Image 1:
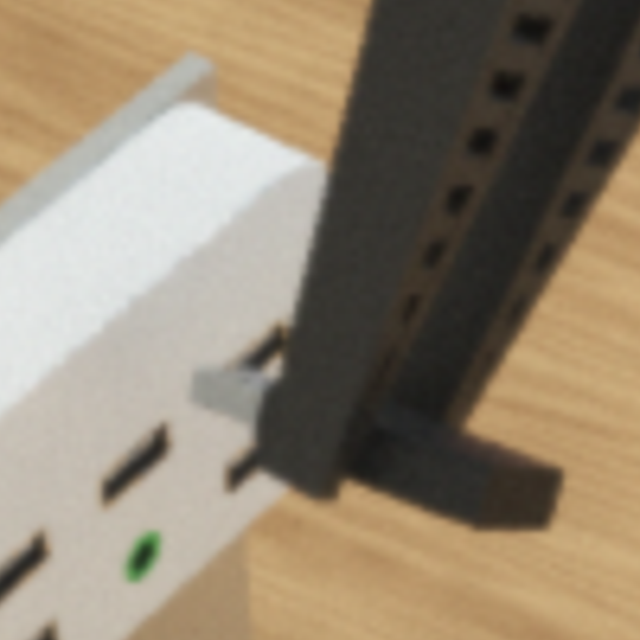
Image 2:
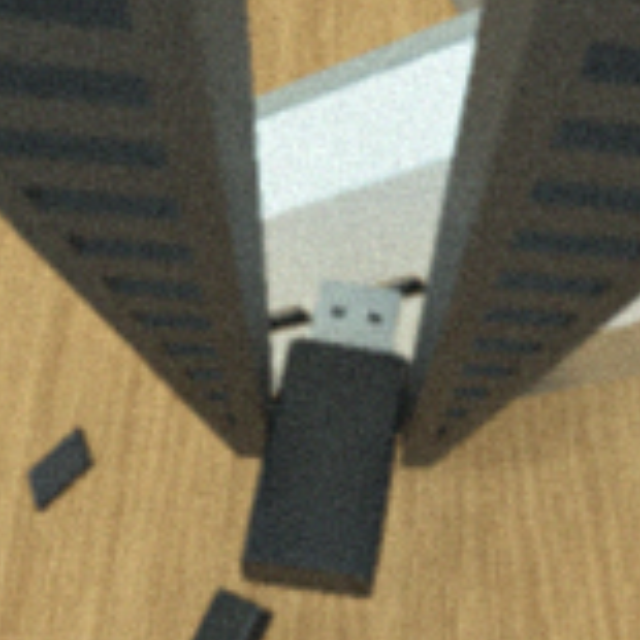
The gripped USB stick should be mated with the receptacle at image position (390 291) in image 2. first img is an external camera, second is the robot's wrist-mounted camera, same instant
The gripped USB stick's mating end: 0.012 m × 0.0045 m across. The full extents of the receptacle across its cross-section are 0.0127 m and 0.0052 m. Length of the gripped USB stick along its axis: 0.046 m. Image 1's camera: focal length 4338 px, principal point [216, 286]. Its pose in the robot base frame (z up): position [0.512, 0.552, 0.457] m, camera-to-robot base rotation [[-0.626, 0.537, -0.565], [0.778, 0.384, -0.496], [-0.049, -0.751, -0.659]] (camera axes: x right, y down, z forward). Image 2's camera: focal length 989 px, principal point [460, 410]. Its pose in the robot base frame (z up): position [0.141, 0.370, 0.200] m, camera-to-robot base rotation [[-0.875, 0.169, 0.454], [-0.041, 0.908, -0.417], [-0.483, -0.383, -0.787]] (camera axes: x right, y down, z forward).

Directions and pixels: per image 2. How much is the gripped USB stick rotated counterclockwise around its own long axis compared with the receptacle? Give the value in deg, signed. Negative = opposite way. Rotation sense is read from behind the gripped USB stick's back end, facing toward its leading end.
-37
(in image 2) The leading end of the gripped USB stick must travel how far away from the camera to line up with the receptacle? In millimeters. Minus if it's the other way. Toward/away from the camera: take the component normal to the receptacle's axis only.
15.3
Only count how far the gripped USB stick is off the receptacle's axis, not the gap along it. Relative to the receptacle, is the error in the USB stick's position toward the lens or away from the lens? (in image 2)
Toward the lens
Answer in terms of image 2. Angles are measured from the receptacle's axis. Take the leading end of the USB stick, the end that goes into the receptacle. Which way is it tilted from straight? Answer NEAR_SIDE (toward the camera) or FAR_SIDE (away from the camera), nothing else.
FAR_SIDE
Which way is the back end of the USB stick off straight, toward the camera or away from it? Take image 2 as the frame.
Toward the camera, by 6°.
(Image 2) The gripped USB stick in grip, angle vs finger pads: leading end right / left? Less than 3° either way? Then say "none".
Right
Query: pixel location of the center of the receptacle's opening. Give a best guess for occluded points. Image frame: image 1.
[135, 465]
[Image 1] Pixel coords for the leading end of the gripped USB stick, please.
[219, 384]
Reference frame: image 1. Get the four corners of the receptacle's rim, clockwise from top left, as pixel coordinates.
[101, 478], [166, 421], [168, 451], [104, 508]
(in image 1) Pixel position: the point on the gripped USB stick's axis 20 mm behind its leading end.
[347, 433]
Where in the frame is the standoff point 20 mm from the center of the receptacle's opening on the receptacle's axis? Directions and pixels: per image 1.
[260, 531]
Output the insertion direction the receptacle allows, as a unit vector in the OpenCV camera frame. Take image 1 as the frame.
[-0.78, -0.38, 0.50]
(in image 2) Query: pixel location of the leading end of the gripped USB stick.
[361, 293]
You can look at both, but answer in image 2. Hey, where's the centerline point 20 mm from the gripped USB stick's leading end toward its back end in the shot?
[340, 407]
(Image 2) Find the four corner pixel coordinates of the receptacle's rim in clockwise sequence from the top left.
[350, 292], [414, 275], [430, 290], [367, 307]
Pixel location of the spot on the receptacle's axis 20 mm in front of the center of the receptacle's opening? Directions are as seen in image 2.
[381, 399]
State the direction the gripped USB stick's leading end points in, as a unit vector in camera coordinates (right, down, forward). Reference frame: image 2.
[0.10, -0.85, 0.52]
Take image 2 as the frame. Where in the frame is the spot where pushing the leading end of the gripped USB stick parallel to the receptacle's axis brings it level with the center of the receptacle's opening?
[366, 236]
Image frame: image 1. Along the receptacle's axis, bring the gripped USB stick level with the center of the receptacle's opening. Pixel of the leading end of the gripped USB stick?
[155, 352]
